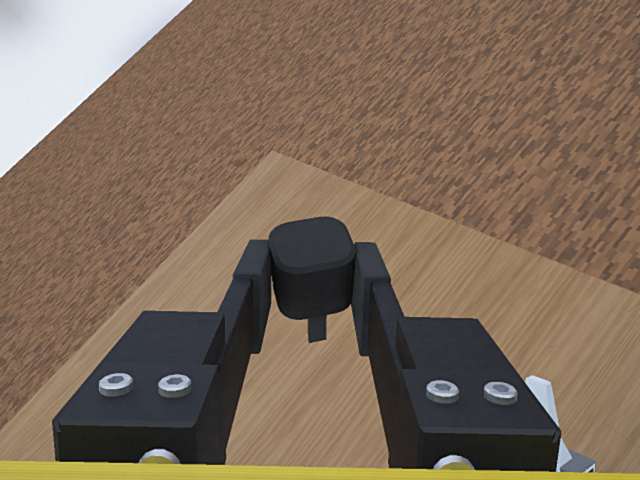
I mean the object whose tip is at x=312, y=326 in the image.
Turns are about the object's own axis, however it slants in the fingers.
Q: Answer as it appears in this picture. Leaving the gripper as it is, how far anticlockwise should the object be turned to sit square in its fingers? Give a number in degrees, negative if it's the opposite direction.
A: -15

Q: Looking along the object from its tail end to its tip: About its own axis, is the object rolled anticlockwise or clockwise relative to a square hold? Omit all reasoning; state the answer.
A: Anticlockwise

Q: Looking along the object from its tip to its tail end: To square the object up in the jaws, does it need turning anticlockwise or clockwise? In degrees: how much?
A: 15 degrees anticlockwise

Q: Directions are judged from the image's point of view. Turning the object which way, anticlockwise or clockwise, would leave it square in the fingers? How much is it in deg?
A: 15 degrees clockwise
